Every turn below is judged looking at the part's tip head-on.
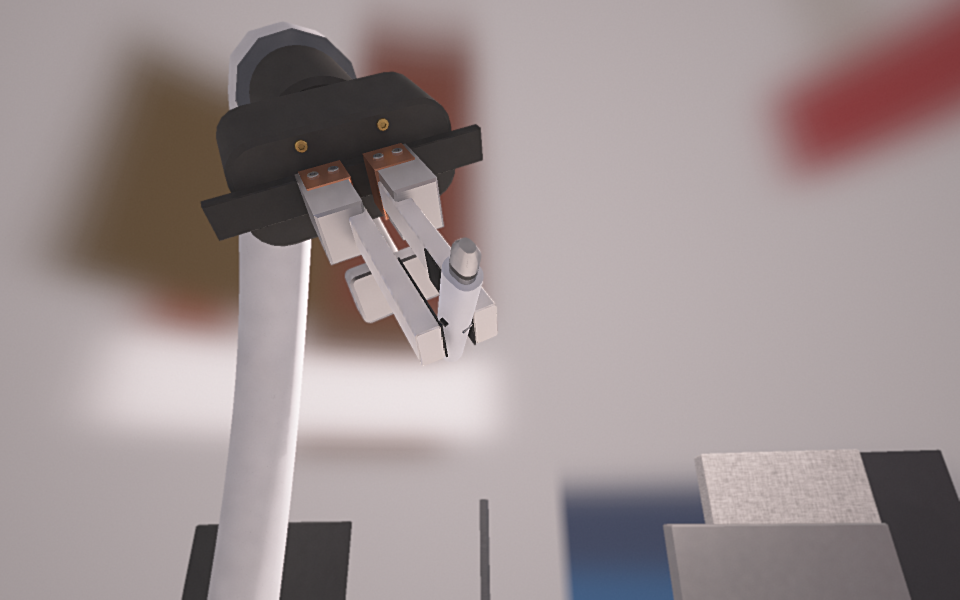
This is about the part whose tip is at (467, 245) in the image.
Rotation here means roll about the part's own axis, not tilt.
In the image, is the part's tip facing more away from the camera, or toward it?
toward
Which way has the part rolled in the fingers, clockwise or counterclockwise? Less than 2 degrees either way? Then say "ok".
counterclockwise
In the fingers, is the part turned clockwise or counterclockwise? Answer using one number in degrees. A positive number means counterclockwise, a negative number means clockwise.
20
